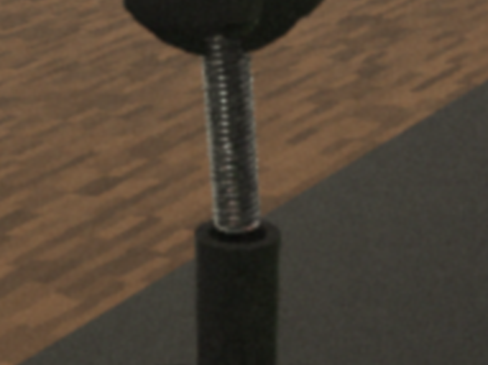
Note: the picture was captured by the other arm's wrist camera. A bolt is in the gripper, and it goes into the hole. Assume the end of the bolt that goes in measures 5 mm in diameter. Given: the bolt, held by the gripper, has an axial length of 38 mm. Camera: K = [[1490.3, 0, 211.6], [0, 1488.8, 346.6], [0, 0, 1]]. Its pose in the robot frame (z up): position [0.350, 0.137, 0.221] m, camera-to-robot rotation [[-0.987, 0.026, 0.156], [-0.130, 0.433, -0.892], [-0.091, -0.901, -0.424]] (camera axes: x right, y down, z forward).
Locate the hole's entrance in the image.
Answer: [237, 232]
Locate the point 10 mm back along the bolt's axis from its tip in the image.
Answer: [231, 134]
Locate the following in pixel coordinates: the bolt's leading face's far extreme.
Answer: [237, 211]
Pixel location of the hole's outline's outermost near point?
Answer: [237, 243]
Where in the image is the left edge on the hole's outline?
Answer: [209, 232]
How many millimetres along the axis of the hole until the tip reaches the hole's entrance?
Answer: 1.0 mm
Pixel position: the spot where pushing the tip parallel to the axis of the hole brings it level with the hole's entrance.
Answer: [237, 231]
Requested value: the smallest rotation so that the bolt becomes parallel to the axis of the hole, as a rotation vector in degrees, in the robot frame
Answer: [7, -3, 1]
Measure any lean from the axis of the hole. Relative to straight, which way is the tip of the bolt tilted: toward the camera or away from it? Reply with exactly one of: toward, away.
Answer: away
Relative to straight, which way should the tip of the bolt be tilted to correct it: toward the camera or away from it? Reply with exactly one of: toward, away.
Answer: toward
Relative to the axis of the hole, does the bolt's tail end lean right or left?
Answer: left
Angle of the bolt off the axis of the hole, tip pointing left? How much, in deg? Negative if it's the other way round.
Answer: -4
